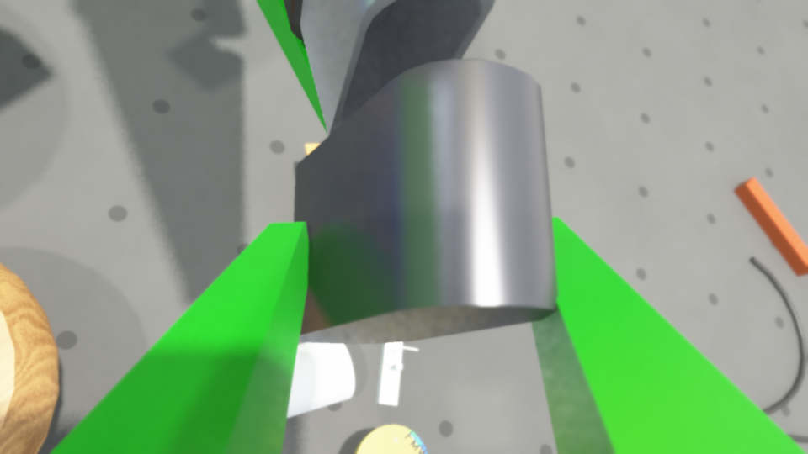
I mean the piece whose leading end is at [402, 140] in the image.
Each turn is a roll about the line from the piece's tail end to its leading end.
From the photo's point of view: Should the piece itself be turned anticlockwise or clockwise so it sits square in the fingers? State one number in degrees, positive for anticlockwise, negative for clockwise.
32
